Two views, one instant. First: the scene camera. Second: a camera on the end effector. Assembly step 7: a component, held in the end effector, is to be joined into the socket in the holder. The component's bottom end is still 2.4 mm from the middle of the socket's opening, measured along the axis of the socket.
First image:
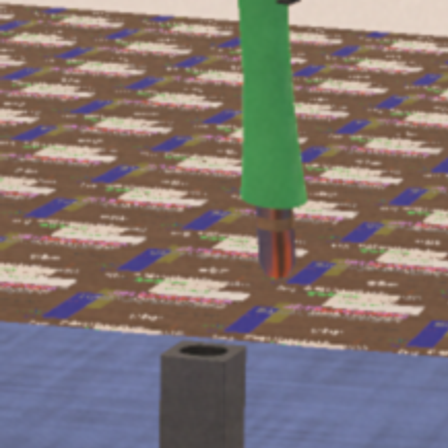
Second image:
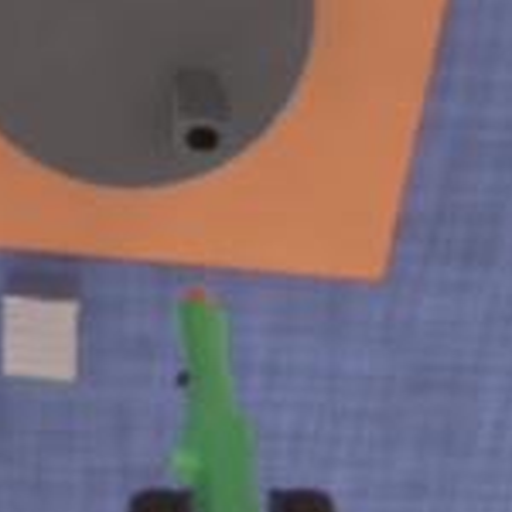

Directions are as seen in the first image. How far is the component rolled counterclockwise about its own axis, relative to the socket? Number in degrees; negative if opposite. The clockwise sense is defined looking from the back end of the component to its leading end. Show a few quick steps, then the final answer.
Across its leading end, its midline runs from (268, 272) to (287, 276)
Matched to the socket, that would run from (266, 273) to (289, 275)
So it's rolled about 19° clockwise
Answer: -19

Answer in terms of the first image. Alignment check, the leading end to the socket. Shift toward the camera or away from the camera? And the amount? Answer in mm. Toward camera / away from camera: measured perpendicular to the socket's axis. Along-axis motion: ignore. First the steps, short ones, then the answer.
The first image: leading end at (278, 274), socket at (203, 350)
The second image: leading end at (195, 290), socket at (202, 139)
Let g be the gap along the axis, d the offset away from the first image's camera, and s the offset to the right in the first image
s ≈ 9.4 mm
In the first image it looks 10.5 mm out along the axis: 0.96 g + 0.3 d = 10.5
In the second image it looks 27.8 mm out along the axis: 0.41 g + 0.89 d + 0.21 s = 27.8
Solving: g = 2.2 mm, d = 28.0 mm
Answer: toward, 28.0 mm

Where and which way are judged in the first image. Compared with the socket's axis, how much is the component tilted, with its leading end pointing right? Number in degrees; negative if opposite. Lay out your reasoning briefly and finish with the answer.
Leading end at (278, 274)
30 mm back along its center line: (267, 75)
If it were straight, that would be at (283, 68)
The difference has a component of 16.3 px left
At about 7.48 px/mm, that's 16.3 / 7.48 = 2.2 mm
Its back end leans asin(2.2 / 30) = 4° that way, so its leading end points right
Answer: 4

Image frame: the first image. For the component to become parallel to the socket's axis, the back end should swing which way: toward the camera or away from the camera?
away

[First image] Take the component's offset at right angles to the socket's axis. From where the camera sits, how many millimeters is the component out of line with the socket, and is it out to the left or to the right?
9.4 mm, to the right

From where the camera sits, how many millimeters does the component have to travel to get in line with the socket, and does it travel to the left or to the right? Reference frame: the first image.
9.4 mm, to the left
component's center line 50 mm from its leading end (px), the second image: (212, 413)
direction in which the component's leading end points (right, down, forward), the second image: [-0.06, -0.54, 0.84]
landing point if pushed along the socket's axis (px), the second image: (195, 284)
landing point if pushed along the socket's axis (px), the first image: (277, 290)
